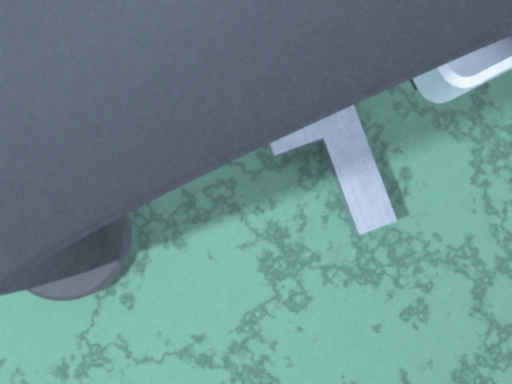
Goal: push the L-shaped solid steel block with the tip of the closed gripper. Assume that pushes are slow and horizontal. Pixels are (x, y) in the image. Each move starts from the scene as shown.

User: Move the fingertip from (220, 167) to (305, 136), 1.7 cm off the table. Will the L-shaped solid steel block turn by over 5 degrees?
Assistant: Yes.

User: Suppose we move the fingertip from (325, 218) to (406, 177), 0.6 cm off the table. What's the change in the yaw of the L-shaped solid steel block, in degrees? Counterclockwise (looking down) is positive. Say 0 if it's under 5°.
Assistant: 47

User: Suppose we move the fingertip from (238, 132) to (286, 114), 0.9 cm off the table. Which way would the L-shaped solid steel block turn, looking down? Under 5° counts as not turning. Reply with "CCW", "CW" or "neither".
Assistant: CW
